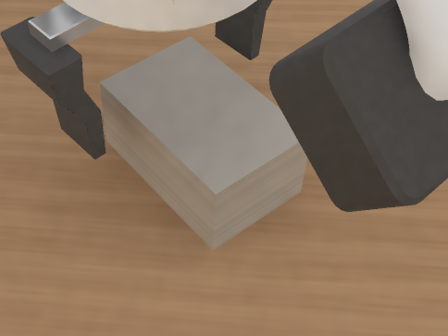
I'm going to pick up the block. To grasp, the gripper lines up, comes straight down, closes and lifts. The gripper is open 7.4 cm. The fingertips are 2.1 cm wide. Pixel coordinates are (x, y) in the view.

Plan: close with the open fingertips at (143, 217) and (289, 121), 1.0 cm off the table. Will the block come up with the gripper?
Yes
